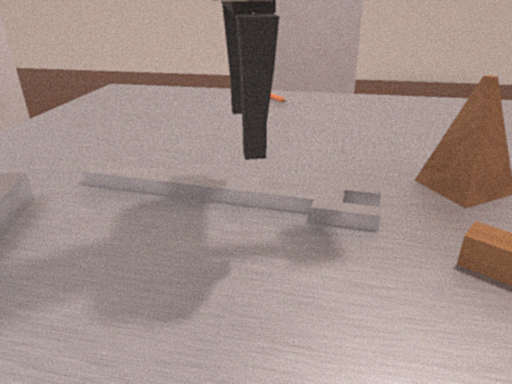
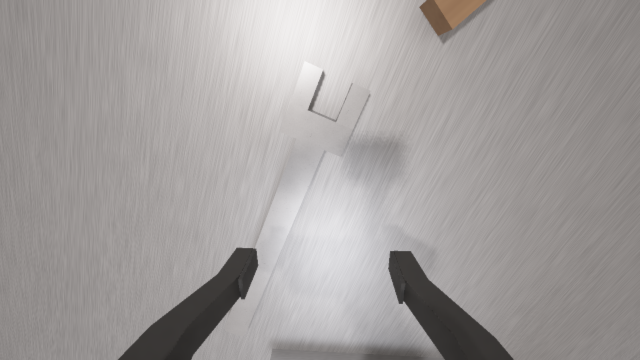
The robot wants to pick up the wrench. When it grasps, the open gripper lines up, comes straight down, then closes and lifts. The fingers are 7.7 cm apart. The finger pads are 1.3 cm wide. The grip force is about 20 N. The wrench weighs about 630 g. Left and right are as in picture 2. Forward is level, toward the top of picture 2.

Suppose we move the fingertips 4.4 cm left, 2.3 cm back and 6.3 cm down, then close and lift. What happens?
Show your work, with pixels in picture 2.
Open fingertips: (229, 231) and (318, 233)
Their height above the table: 0.7 cm
Way in: clear.
The fingers overlap it by 0.6 cm from their tips.
Width at the pads: 2.8 cm
Once gripped, the pads press on it about 20° from head-on.
Weight: about 630 g
Center of mass: (281, 216), 1.7 cm horizontally from the middle of where it's gripped
That's more twist than the pads can resist.
Answer: It swings in the fingers, since they grip too far from its center of mass.

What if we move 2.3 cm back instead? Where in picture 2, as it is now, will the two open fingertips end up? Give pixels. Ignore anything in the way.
(260, 288) and (385, 291)

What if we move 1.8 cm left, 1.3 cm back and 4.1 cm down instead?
(250, 236) and (351, 237)

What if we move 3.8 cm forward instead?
(251, 198) and (395, 200)

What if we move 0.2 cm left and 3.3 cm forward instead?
(249, 206) and (391, 208)

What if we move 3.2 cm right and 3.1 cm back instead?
(311, 299) and (436, 303)
